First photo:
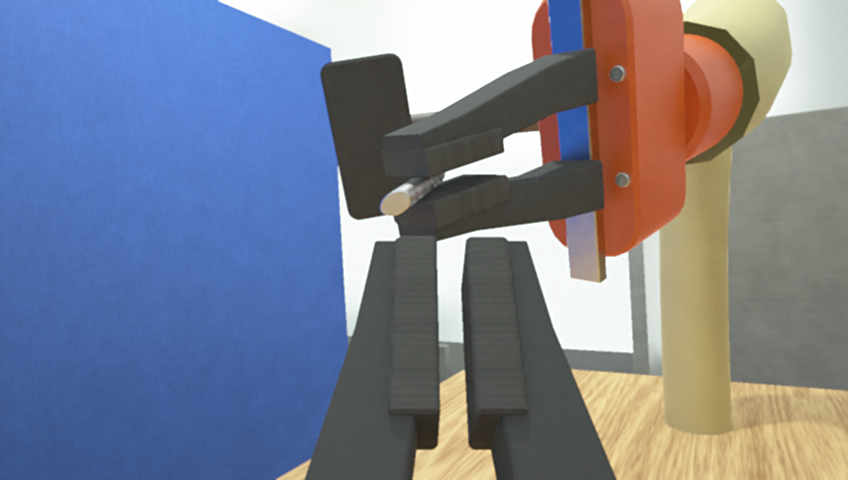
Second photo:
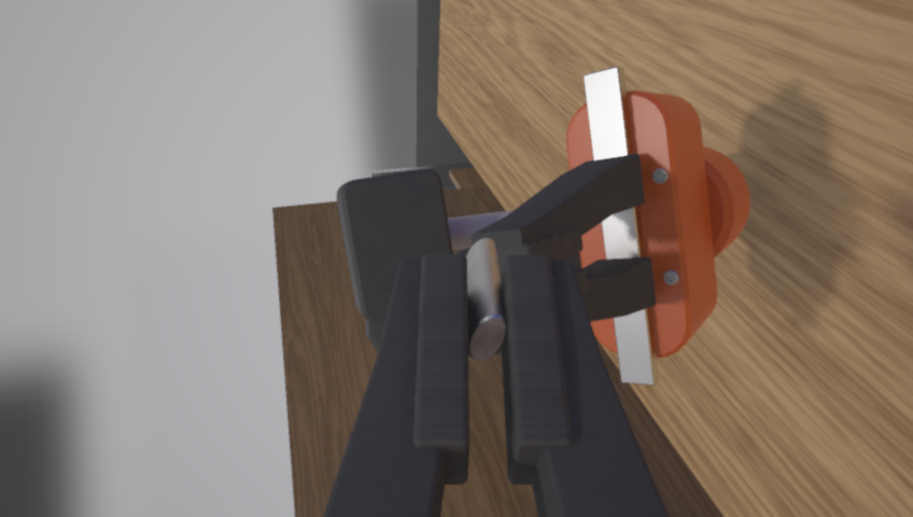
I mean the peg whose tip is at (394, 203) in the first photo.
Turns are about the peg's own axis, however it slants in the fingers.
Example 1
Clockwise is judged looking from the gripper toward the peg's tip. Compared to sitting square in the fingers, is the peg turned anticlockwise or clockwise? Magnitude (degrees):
clockwise, 24°
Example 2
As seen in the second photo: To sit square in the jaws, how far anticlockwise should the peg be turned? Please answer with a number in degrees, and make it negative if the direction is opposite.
24
